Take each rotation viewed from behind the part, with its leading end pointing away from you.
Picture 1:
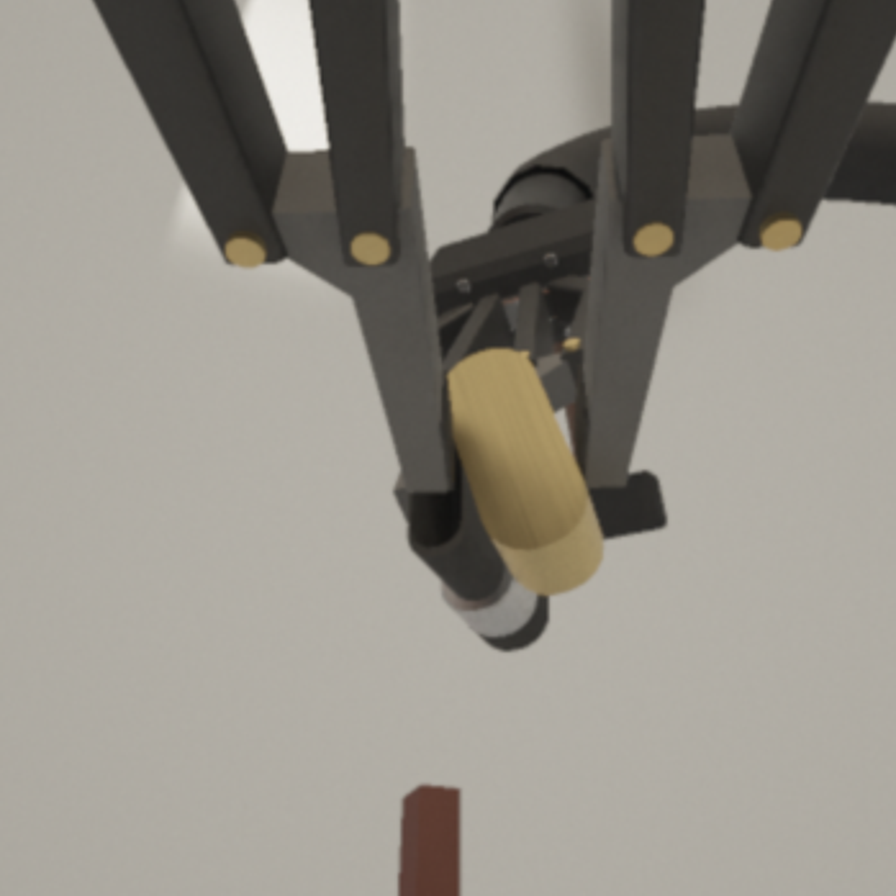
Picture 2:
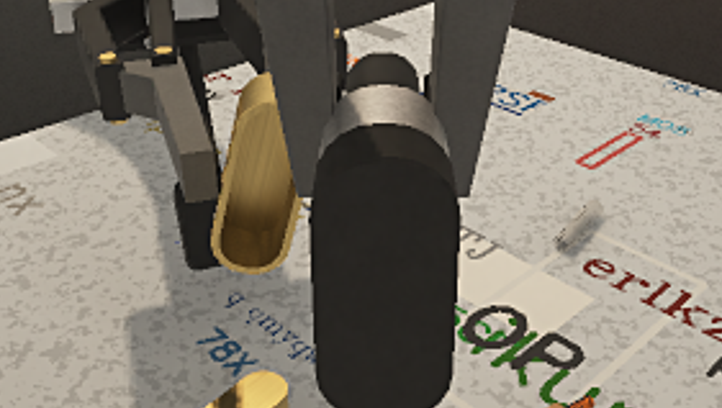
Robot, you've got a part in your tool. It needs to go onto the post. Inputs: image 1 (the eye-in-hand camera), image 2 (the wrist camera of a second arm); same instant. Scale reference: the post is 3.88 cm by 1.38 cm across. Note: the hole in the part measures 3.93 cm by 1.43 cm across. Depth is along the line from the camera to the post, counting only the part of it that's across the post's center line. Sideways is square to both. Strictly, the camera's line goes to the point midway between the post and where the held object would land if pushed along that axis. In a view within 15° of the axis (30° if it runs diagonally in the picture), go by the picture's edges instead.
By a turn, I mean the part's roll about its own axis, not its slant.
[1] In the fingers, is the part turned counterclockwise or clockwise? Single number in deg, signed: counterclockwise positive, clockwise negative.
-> 16.4
